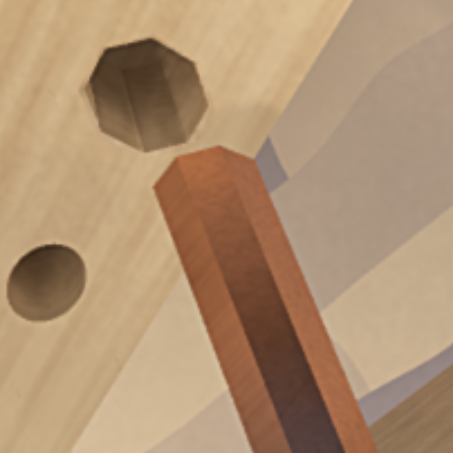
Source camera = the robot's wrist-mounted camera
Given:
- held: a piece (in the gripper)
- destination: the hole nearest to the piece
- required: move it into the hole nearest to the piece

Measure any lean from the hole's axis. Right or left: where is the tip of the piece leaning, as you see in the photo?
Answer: left
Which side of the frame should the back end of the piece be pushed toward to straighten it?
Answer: Left
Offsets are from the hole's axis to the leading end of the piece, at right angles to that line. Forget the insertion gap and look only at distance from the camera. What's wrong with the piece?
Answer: Too far from the camera.
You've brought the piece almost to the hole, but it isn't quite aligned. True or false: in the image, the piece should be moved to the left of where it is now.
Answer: True
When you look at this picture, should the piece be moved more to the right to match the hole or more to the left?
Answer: left
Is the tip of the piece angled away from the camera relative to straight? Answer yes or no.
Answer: no
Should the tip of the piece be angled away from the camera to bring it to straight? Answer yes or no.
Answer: yes
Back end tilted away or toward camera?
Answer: away
